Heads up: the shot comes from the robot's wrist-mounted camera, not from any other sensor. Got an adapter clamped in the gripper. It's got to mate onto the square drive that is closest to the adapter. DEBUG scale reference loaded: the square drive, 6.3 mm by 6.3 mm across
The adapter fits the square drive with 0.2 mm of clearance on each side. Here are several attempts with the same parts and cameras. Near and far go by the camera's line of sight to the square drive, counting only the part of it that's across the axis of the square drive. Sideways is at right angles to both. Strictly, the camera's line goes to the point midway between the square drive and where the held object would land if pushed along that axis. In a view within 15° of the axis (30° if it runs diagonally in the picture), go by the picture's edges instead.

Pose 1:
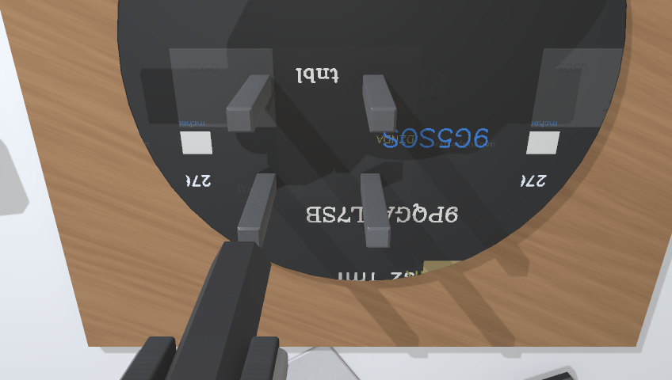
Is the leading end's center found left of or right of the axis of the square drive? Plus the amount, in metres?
0.0000 m
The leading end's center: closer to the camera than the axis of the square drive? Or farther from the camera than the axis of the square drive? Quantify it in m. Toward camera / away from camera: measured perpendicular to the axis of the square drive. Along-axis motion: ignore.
0.0000 m
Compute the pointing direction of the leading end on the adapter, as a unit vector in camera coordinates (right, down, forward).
[0.00, -0.42, 0.91]

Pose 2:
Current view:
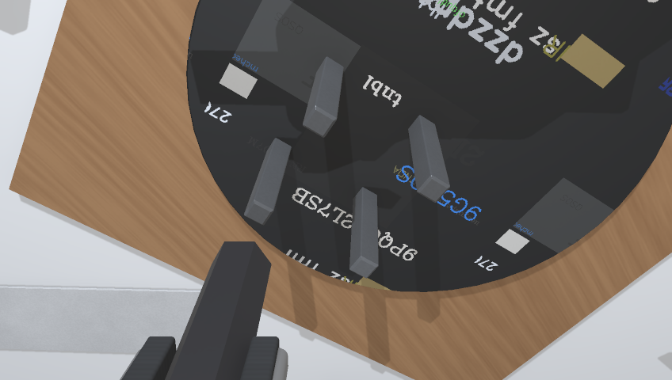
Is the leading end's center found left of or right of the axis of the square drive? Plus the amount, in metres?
0.0001 m left
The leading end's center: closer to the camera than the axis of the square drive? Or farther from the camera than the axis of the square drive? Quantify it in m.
0.0023 m farther
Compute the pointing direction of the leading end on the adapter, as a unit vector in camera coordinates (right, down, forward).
[0.00, -0.42, 0.91]

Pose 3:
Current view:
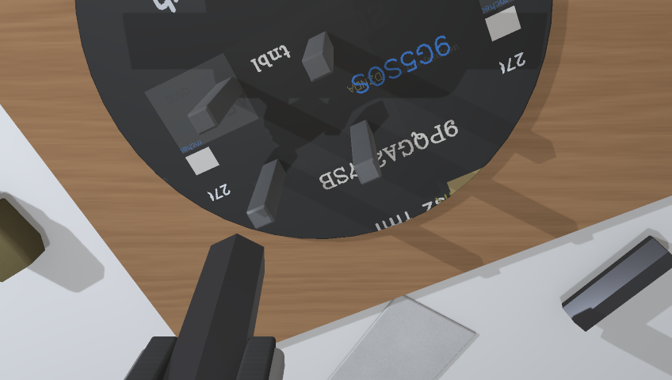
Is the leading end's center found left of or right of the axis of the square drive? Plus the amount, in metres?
0.0024 m left
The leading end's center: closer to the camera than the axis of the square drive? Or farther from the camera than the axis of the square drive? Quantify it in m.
0.0024 m closer
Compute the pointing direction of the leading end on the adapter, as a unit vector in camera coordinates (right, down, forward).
[-0.02, -0.46, 0.89]

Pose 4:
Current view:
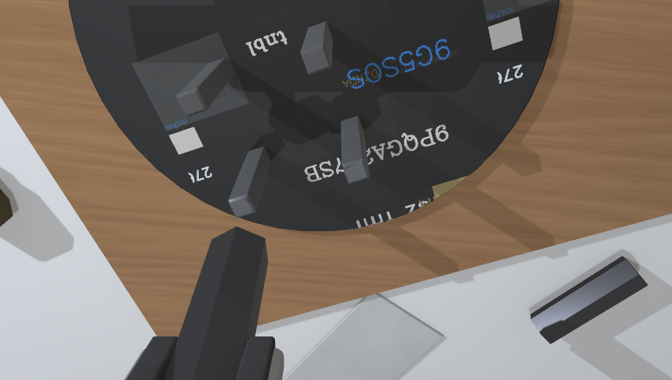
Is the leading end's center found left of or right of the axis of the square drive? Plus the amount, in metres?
0.0032 m right
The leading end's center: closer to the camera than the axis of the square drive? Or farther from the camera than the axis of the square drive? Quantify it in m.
0.0032 m closer
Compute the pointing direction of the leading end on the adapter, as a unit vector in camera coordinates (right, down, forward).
[0.00, -0.53, 0.85]

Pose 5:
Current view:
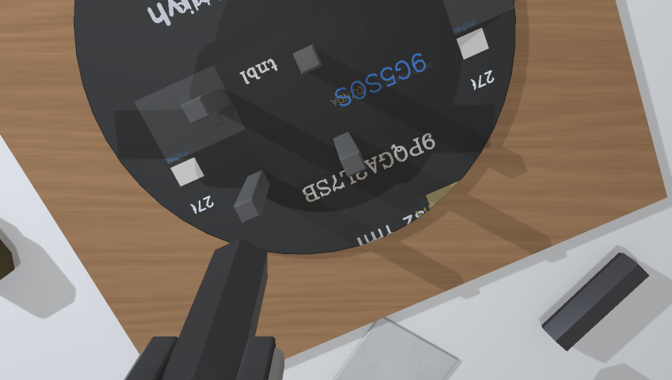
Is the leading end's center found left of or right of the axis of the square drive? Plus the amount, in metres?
0.0030 m right
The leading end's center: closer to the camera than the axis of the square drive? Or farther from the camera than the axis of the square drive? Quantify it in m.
0.0037 m farther
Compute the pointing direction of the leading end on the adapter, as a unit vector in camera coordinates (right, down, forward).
[0.00, -0.42, 0.91]

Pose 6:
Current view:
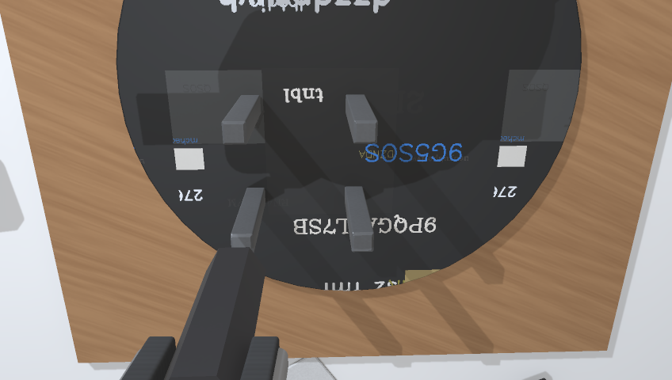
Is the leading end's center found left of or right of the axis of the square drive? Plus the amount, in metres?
0.0004 m right
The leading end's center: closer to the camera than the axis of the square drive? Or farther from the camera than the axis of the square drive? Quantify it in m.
0.0033 m closer
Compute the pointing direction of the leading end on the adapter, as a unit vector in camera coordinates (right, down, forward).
[-0.04, -0.36, 0.93]
